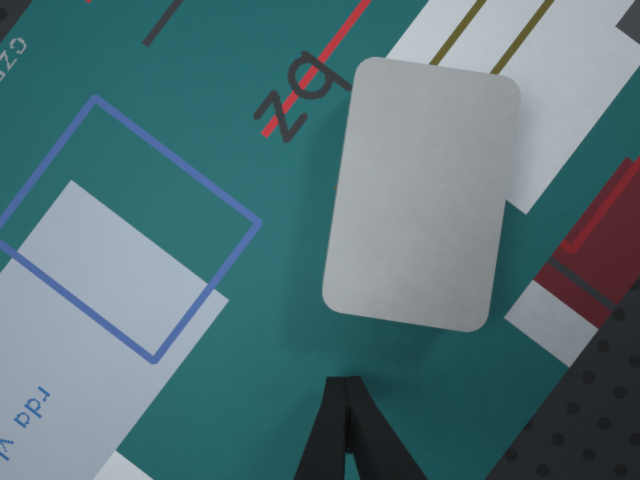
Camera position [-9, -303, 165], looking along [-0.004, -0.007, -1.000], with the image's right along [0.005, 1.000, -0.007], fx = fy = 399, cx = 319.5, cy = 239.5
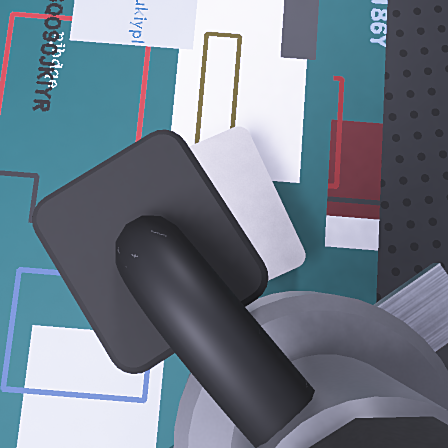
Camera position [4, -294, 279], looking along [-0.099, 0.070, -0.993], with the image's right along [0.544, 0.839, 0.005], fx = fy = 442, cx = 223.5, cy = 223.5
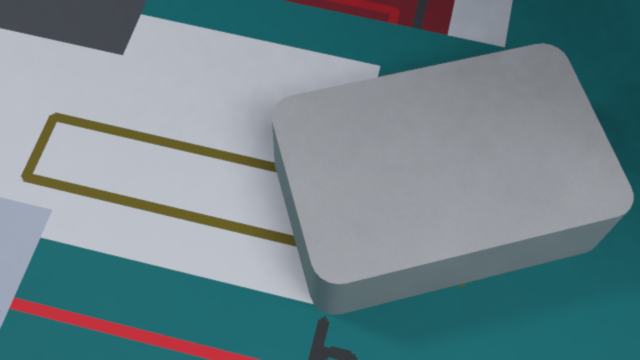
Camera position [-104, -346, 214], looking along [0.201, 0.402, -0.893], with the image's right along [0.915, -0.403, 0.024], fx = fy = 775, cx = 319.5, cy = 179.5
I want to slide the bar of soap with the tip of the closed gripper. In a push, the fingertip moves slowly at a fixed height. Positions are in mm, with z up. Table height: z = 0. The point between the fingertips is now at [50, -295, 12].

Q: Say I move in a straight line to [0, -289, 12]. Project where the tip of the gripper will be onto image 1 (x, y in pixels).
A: [359, 266]

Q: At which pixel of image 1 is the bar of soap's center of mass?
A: [412, 198]

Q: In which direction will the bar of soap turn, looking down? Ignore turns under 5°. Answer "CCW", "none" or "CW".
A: CW
